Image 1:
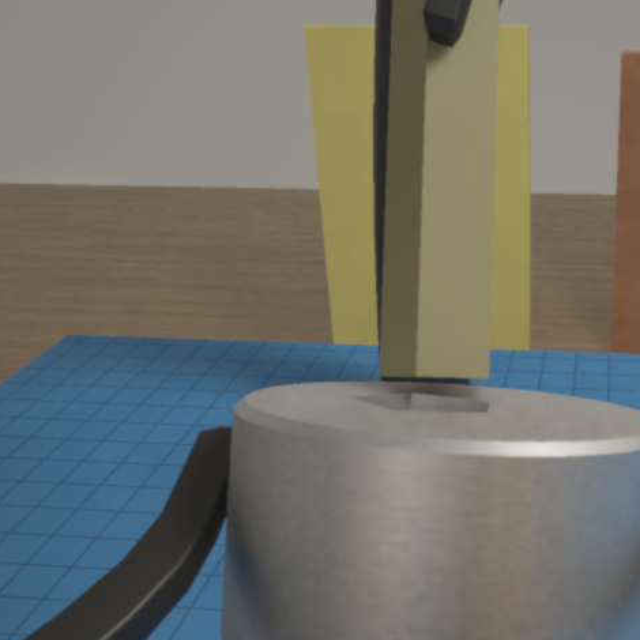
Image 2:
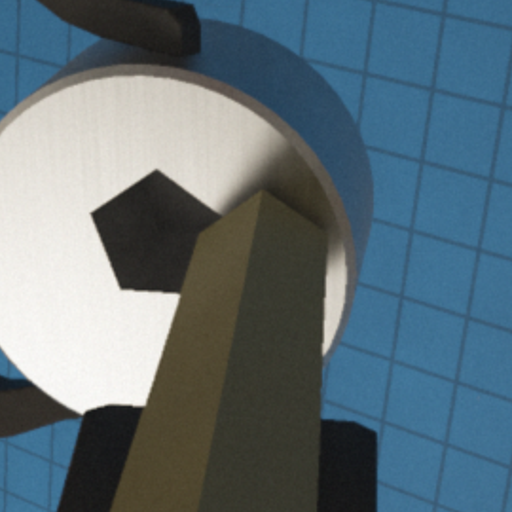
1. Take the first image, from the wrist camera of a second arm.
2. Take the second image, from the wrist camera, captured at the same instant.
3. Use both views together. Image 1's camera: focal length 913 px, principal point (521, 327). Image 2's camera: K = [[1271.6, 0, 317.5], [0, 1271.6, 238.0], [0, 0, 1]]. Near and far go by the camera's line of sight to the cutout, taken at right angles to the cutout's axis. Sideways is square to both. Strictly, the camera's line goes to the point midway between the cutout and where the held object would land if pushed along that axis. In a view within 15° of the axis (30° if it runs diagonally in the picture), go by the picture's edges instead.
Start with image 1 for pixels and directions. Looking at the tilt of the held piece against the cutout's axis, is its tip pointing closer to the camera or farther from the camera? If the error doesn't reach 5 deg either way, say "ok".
Closer
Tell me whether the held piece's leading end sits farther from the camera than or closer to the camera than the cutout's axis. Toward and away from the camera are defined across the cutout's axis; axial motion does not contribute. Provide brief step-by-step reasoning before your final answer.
Image 1: tip at (439, 377), cutout at (426, 402)
Image 2: tip at (264, 253), cutout at (159, 238)
Let g be the gap along the axis, d the offset away from image 1's camera, and s the offset to the right in image 1
s ≈ 1.7 mm
In image 1 it looks 4.2 mm out along the axis: 0.99 g + 0.13 d = 4.2
In image 2 it looks 14.0 mm across the axis (right is positive): 0.81 d + 0.59 s = 14.0
Solving: g = 2.1 mm, d = 16.0 mm
Answer: Farther
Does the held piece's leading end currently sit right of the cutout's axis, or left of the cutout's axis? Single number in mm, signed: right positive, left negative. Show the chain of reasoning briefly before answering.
Tip at (439, 377), cutout at (426, 402)
Gap along the axis ≈ 2.2 mm
Pushed straight in, it lands at (438, 390)
Its miss has a component of 11.3 px right
Scale that way ≈ 6.51 px/mm
Offset = 11.3 / 6.51 = 1.7 mm
Answer: 1.7
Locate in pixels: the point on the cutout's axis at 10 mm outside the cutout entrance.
(431, 333)
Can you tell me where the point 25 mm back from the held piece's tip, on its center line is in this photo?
(444, 225)
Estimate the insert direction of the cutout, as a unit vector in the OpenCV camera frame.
[-0.07, 1.00, 0.04]
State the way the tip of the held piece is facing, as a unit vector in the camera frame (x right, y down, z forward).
[-0.03, 1.00, -0.07]
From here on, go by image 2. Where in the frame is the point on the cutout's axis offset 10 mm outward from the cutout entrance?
(142, 265)
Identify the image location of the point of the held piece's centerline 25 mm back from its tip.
(252, 323)
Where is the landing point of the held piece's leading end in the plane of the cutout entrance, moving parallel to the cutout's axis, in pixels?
(266, 247)
